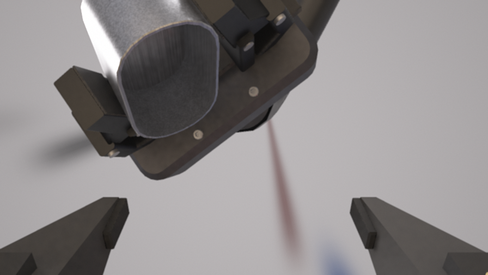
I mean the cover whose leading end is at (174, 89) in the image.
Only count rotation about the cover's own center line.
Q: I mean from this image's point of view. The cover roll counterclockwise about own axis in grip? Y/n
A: no
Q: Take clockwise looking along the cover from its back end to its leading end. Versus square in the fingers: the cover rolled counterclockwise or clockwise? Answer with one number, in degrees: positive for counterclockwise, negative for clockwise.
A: +30
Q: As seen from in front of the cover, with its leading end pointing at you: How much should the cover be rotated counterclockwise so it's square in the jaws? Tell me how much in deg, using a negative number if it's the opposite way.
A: +30
